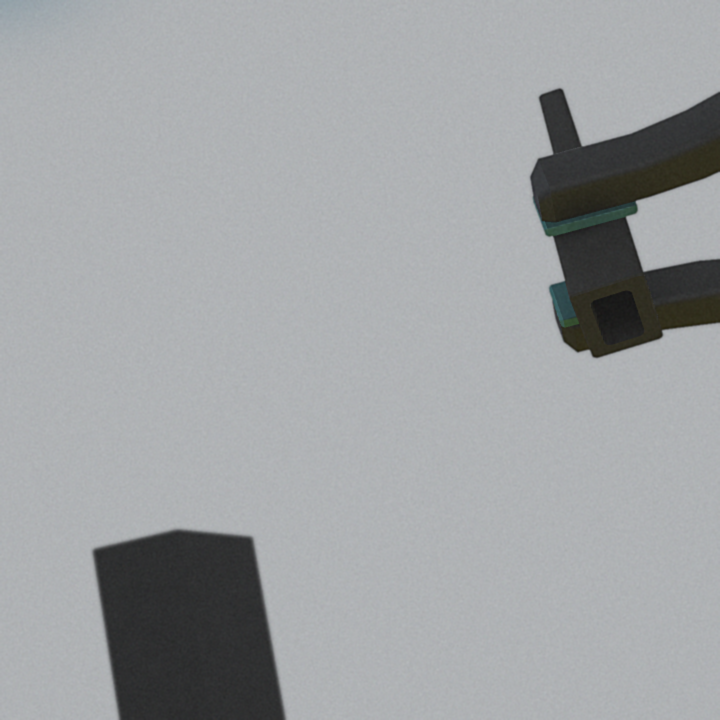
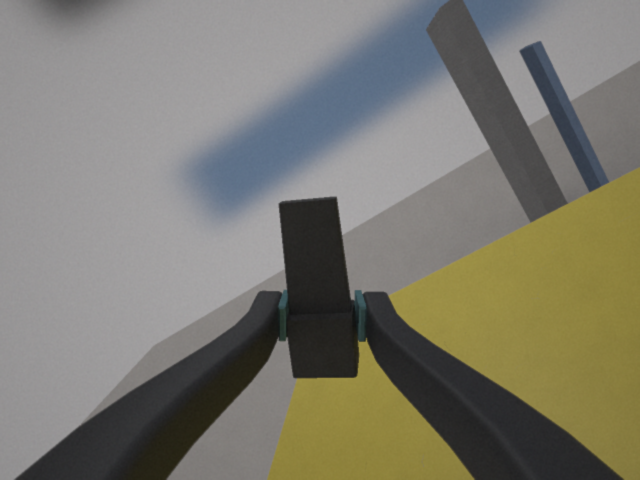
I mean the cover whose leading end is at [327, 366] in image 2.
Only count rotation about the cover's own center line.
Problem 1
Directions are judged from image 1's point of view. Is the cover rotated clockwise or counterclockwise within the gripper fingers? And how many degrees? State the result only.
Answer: Counterclockwise, 8°
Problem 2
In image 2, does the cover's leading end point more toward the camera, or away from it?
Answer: Away
